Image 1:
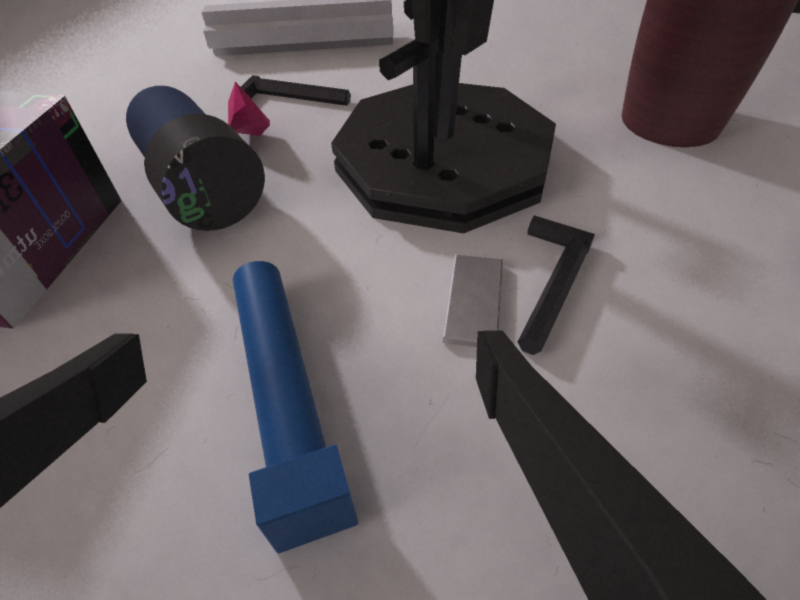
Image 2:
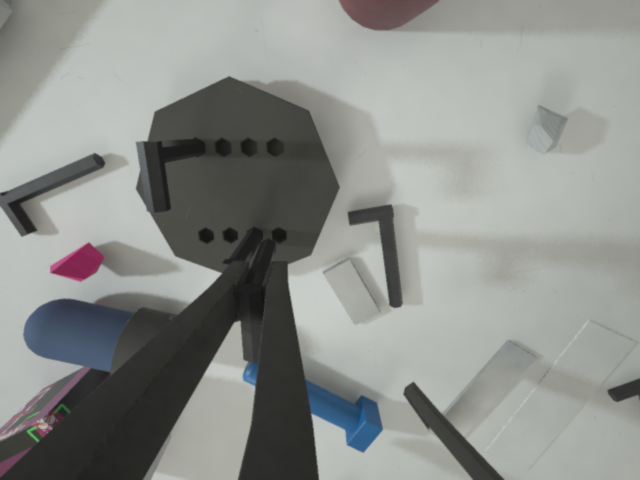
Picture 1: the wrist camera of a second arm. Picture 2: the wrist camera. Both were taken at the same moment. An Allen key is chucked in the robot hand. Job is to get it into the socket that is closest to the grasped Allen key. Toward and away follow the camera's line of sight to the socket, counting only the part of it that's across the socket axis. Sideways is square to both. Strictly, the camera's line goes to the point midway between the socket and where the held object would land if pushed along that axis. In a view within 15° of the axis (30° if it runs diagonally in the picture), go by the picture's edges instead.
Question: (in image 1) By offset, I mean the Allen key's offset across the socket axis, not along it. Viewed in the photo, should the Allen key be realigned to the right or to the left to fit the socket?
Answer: Right
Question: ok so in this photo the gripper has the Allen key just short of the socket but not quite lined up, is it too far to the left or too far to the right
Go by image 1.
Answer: too far to the left
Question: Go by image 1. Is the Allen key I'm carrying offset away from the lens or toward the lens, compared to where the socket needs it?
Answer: It's offset away from the lens.
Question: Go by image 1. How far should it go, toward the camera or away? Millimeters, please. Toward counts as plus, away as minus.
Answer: +1.5 mm
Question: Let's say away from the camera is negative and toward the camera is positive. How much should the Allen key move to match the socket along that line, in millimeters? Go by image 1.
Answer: +1.5 mm
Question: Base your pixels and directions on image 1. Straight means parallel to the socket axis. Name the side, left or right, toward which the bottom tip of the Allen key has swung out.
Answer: left
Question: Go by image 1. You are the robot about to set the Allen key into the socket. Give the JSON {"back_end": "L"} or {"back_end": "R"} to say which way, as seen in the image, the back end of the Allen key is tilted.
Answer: {"back_end": "R"}
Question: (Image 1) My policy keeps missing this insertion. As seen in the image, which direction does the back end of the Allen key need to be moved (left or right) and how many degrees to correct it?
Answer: Left, 3 degrees
